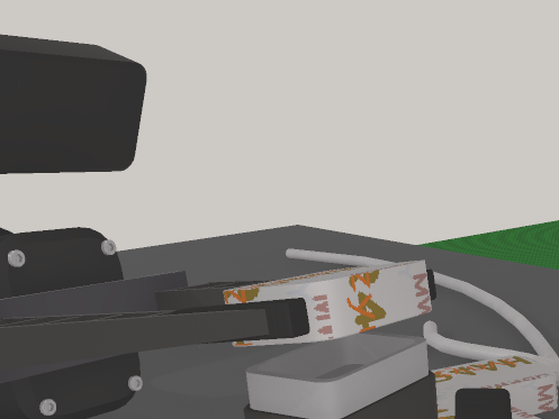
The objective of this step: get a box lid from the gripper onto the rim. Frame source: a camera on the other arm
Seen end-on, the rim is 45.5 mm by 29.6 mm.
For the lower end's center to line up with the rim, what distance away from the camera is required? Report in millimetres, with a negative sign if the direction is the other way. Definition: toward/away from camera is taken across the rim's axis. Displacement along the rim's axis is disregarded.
+0.1
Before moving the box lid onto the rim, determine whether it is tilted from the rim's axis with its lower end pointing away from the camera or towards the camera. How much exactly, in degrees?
8.1 degrees towards
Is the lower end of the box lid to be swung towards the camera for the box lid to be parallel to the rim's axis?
No
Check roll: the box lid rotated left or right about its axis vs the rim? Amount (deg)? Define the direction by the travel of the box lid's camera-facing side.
2.4 degrees right
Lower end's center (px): (336, 327)
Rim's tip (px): (339, 354)
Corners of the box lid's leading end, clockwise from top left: (220, 348), (341, 316), (441, 309), (330, 341)
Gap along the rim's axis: 7.3 mm
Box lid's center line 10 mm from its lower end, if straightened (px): (333, 290)
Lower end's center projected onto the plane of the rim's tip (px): (339, 354)
